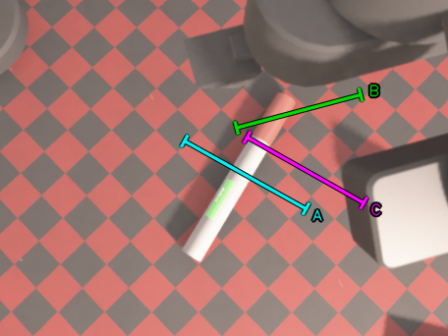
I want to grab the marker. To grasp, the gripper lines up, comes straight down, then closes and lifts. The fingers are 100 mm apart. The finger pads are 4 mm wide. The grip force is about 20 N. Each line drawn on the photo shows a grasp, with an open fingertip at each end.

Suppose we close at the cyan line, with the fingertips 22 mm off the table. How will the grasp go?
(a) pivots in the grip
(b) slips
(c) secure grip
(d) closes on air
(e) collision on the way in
d
